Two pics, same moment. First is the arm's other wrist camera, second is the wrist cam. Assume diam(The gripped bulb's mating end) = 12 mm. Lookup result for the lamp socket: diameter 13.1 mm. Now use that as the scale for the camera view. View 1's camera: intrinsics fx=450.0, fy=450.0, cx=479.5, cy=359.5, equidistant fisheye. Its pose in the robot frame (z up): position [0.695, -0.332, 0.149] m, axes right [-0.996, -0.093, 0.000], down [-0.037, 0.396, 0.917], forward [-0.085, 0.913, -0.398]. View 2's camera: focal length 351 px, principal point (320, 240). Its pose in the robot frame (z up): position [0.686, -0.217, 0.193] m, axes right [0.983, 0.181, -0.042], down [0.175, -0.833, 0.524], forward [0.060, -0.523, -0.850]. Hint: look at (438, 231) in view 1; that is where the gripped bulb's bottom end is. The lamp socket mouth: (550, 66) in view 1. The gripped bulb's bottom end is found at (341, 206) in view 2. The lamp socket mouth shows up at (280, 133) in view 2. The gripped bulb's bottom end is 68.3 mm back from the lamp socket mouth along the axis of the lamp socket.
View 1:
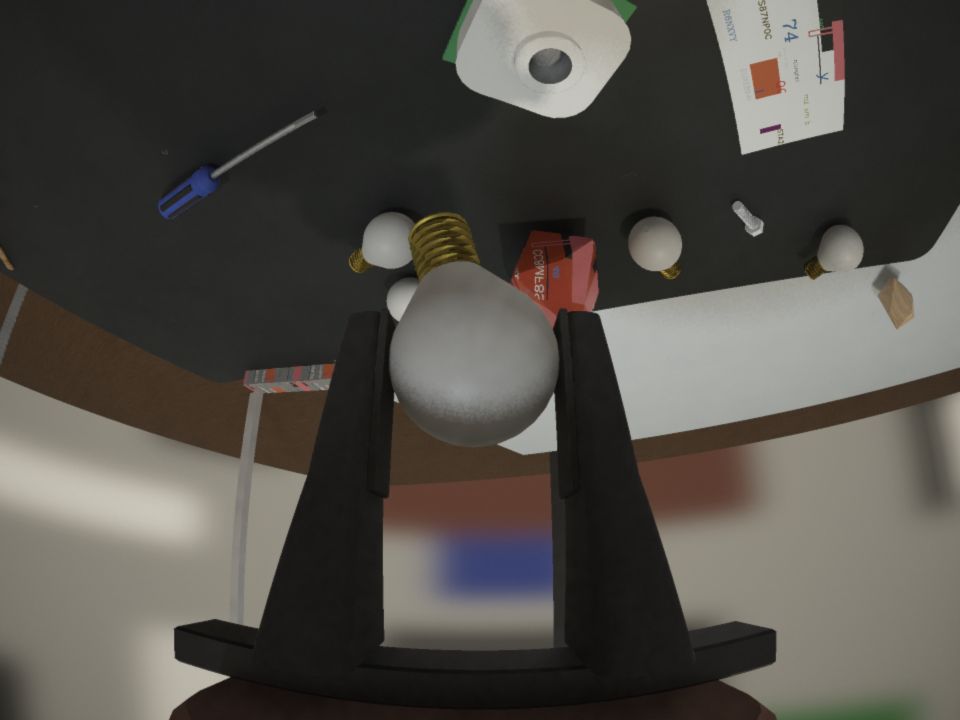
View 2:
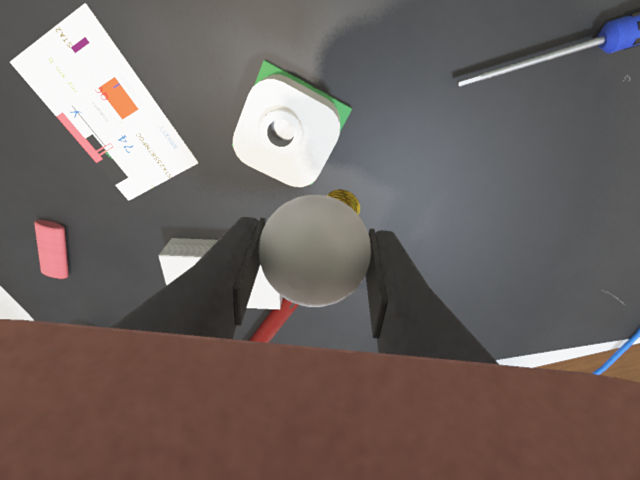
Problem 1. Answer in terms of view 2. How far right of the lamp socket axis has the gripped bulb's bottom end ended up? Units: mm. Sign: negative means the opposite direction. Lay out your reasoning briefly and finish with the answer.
Leading end at (341, 206), lamp socket at (280, 133)
Gap along the axis ≈ 68.3 mm
Pushed straight in, it lands at (340, 143)
Its miss has a component of 60.4 px right
Scale that way ≈ 2.11 px/mm
Offset = 60.4 / 2.11 = 28.6 mm
Final answer: 28.6
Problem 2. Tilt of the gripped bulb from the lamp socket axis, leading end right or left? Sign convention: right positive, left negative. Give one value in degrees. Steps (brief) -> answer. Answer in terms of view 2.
Leading end at (341, 206)
30 mm back along its center line: (312, 255)
If it were straight, that would be at (343, 261)
The difference has a component of 30.9 px left
At about 4.11 px/mm, that's 30.9 / 4.11 = 7.5 mm
Its rear end leans asin(7.5 / 30) = 14° that way, so its leading end points right
Final answer: 14
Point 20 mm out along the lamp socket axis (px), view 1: (558, 101)
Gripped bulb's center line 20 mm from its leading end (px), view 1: (462, 320)
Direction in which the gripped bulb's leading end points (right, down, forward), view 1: [-0.25, -0.89, 0.38]
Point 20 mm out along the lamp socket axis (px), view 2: (274, 146)
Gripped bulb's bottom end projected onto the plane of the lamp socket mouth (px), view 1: (452, 60)
